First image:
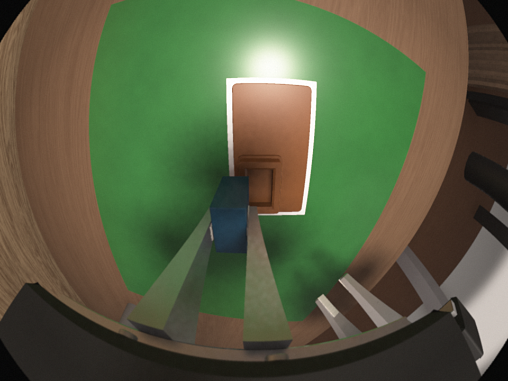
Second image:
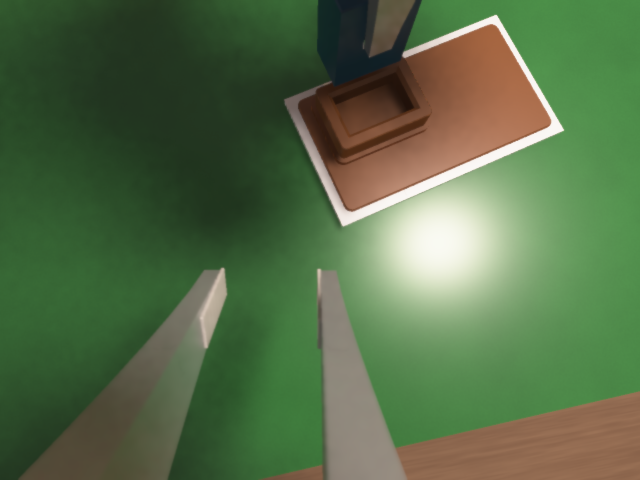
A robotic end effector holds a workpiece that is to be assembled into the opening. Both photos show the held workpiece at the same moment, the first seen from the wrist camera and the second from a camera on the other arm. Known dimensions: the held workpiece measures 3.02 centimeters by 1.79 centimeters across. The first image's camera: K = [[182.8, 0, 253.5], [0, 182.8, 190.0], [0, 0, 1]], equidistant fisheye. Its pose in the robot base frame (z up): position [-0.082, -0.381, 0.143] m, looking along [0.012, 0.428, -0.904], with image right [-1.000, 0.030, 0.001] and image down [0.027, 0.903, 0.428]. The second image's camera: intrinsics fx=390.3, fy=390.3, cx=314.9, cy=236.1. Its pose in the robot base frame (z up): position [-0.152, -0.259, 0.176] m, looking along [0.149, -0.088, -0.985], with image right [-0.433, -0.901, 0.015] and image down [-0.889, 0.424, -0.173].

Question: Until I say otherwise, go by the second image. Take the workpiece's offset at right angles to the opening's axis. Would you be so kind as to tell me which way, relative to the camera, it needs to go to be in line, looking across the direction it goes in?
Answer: Toward the camera

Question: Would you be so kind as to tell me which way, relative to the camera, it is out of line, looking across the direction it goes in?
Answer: Away from the camera

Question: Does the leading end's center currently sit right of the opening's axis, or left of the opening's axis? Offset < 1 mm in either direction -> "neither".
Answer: left

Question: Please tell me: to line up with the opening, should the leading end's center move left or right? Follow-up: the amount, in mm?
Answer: right, 11.0 mm

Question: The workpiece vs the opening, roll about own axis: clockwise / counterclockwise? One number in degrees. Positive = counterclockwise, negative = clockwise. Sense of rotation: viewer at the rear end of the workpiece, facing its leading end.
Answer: -0.5

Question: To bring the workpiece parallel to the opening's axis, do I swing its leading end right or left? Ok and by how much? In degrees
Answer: left, 0.6°
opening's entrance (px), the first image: (260, 189)
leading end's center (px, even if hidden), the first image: (236, 195)
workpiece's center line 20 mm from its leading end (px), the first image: (233, 210)
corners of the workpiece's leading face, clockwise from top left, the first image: (223, 176), (248, 176), (248, 213), (226, 212)
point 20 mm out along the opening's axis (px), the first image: (261, 203)
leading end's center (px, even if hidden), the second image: (358, 56)
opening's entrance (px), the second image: (373, 101)
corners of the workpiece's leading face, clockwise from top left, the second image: (318, 52), (381, 28), (398, 61), (334, 86)
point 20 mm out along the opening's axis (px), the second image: (382, 74)
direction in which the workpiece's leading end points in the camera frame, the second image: [-0.01, 0.17, 0.98]
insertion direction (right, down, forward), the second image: [-0.02, 0.17, 0.98]
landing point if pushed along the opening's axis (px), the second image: (356, 68)
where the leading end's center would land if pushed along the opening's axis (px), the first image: (237, 190)

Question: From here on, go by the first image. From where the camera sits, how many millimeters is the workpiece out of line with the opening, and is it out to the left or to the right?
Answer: 17.0 mm, to the left

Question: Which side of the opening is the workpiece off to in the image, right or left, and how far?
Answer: Left, 17.0 mm
